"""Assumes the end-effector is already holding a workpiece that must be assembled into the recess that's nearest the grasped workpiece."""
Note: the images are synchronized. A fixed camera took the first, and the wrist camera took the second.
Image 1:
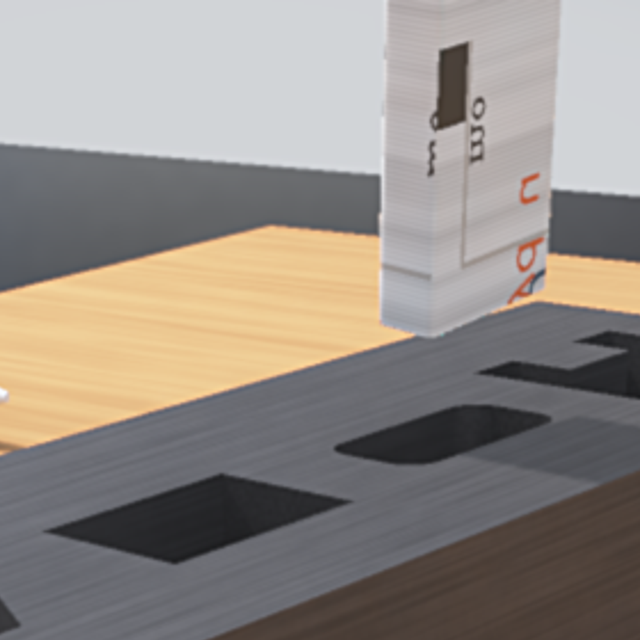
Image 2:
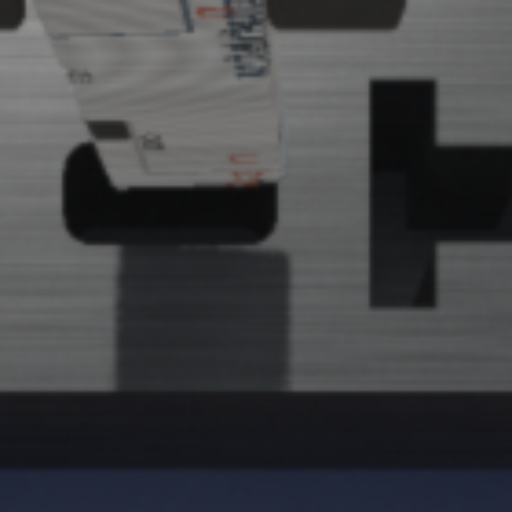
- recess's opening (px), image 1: [444, 433]
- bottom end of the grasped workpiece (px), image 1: [463, 306]
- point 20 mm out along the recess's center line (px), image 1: [447, 216]
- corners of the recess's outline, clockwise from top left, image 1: [319, 450], [469, 401], [565, 417], [417, 469]
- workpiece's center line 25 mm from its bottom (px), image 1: [474, 28]
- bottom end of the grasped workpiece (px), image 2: [198, 154]
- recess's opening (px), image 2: [170, 193]
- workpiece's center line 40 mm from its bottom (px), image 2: [166, 33]
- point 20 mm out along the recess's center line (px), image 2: [172, 124]
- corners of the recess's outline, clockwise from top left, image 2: [63, 140], [277, 140], [278, 245], [62, 245]
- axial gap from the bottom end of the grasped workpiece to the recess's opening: 11.4 mm
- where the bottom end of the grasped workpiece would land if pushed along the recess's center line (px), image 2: [196, 192]
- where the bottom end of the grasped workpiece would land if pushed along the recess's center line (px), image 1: [461, 427]
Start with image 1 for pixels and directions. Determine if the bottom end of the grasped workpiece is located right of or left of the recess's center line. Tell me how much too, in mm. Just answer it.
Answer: right, 1.6 mm
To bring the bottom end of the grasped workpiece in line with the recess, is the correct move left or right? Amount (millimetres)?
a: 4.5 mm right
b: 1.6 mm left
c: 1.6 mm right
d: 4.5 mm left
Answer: b
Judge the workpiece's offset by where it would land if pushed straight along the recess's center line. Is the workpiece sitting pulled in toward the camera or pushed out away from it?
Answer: Pushed out away from the camera, 2.3 mm.
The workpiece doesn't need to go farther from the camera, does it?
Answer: No, it doesn't.
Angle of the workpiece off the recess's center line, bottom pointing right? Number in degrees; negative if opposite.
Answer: -1
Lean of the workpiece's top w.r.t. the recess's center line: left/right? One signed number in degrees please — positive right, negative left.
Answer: 1
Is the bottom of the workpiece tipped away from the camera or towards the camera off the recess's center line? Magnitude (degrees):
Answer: away, 8 deg
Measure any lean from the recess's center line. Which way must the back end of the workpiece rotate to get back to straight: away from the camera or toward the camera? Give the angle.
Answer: Away from the camera, 8°
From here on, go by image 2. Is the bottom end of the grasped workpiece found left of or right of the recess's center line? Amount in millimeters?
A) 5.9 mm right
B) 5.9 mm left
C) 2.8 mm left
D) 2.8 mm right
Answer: D
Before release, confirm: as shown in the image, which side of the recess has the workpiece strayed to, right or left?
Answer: Right
